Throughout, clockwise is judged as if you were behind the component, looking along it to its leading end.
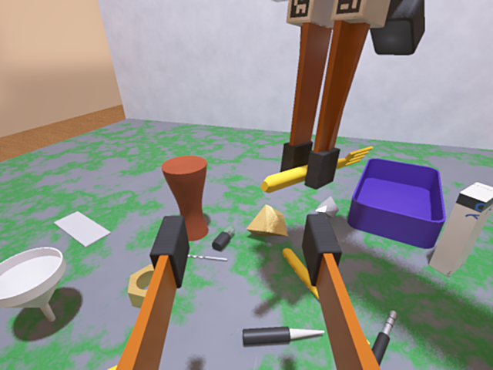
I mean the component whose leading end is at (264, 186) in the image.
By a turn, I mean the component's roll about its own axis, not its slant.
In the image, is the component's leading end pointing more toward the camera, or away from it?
Toward

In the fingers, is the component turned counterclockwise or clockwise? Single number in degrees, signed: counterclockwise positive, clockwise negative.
30

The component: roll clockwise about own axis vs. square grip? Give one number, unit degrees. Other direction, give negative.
-30
